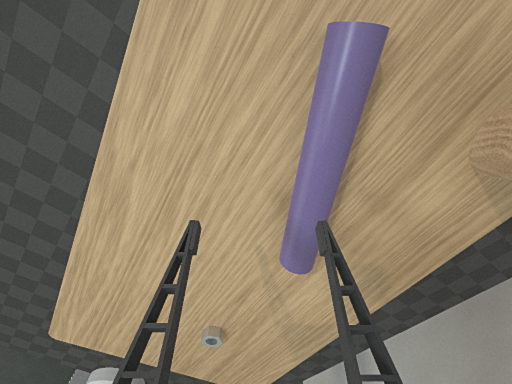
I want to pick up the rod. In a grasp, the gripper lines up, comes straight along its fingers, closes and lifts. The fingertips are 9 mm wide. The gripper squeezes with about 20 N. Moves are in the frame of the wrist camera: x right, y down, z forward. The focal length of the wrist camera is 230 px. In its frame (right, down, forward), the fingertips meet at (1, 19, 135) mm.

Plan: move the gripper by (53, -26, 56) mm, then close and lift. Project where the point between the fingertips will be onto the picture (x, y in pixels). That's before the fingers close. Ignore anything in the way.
(321, 183)

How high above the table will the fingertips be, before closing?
9 mm

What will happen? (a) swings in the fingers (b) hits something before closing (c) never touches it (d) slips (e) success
e
